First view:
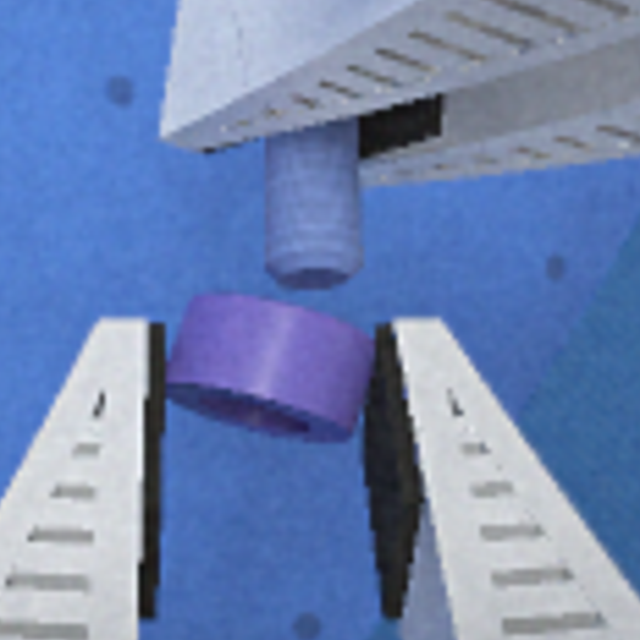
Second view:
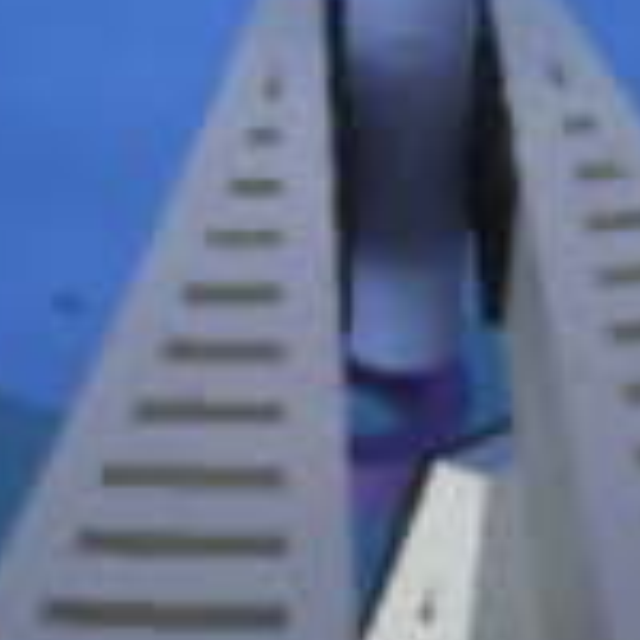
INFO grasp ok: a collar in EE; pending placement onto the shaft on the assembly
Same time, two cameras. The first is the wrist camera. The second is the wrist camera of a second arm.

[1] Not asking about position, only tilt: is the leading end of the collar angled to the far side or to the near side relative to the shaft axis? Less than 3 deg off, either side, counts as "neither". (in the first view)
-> Near side
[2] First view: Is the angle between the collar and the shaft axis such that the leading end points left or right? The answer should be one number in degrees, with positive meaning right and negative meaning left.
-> 16.4
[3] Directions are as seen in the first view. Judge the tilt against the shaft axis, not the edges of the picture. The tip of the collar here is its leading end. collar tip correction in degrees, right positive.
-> -16.4
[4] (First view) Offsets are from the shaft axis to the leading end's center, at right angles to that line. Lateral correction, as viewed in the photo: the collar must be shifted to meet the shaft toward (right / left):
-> Right
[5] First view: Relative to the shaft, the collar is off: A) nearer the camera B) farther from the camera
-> A
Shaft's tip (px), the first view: (314, 279)
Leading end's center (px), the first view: (283, 325)
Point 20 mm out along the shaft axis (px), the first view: (317, 484)
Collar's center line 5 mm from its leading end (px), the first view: (267, 376)
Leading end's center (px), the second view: (363, 384)
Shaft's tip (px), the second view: (403, 347)
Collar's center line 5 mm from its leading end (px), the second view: (351, 413)
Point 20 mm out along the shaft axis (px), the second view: (397, 506)
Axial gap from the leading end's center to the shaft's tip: 5 mm
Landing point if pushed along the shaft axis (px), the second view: (364, 341)
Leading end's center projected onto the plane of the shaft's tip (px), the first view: (283, 275)
